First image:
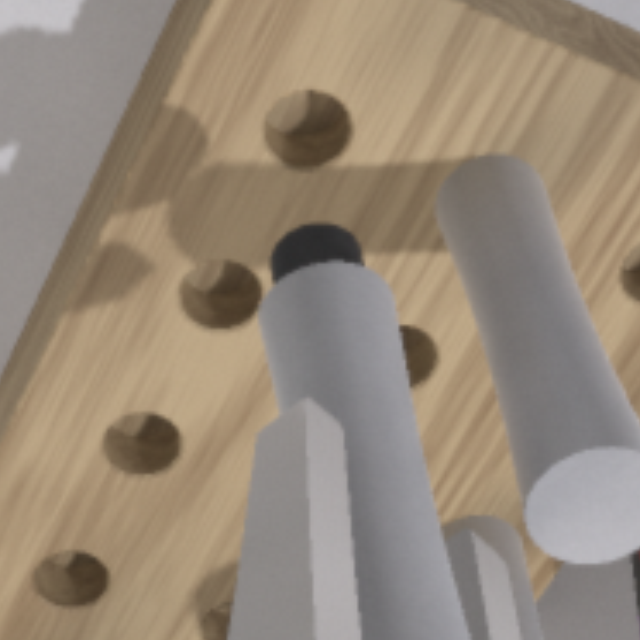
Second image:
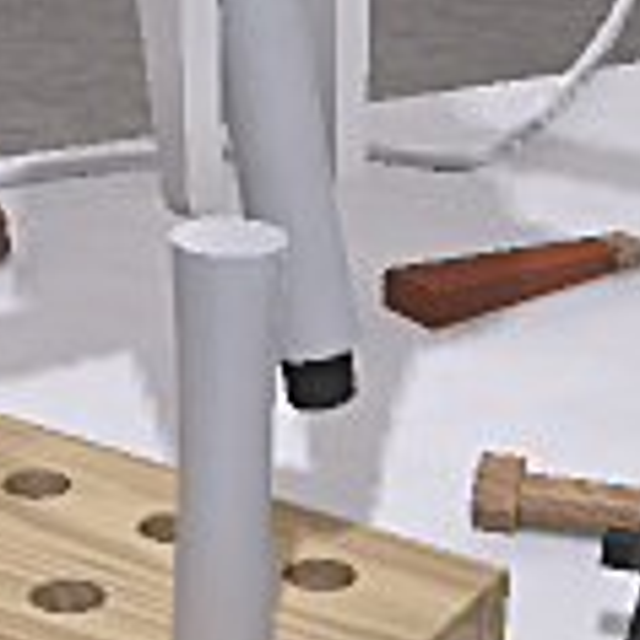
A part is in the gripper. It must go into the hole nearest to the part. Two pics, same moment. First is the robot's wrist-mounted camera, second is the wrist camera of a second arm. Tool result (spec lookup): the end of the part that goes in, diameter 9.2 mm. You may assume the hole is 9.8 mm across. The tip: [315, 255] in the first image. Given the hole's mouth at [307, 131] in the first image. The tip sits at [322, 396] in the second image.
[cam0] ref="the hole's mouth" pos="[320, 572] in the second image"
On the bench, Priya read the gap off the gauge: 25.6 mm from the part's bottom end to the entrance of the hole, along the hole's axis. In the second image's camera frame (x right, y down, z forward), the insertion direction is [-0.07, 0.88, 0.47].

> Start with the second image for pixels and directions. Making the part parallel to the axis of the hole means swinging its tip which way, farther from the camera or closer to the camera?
closer

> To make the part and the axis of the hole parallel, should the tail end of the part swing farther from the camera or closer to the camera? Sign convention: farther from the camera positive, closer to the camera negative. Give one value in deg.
+2

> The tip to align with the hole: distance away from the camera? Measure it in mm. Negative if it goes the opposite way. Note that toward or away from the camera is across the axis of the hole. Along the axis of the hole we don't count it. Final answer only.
-1.4

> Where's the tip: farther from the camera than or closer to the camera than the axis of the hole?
farther

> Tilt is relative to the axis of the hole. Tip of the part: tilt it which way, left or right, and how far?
11° to the left
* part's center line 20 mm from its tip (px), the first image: [345, 403]
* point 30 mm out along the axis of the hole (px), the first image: [332, 271]
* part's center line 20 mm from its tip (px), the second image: [297, 254]
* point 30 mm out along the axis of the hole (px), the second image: [329, 369]
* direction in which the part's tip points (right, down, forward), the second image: [0.12, 0.85, 0.51]
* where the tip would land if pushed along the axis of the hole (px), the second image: [315, 567]
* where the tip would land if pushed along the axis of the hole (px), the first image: [296, 138]
